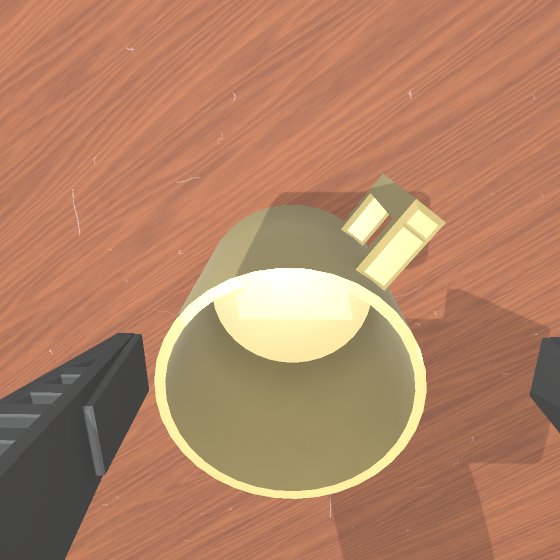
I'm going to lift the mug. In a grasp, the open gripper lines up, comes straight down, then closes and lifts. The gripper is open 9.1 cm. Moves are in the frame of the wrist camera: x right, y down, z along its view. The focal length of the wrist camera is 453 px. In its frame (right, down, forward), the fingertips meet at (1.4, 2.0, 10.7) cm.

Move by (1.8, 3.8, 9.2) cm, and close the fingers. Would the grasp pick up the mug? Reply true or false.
false
